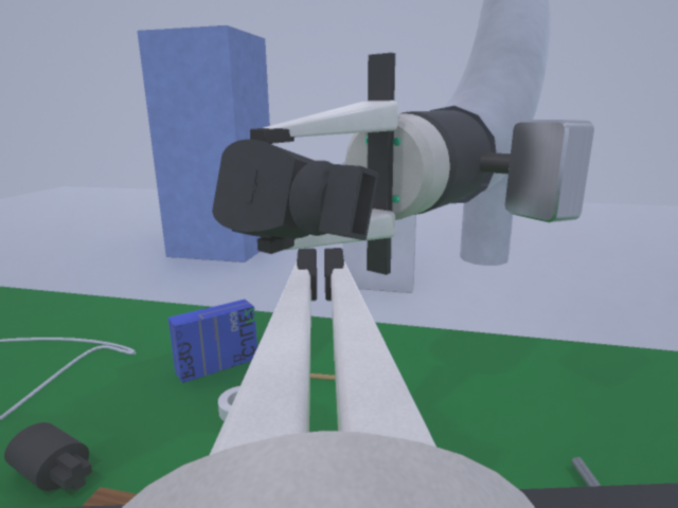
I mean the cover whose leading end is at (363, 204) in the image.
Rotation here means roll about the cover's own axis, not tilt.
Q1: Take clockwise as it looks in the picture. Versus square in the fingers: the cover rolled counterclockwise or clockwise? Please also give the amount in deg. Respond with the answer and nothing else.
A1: Clockwise, 18°
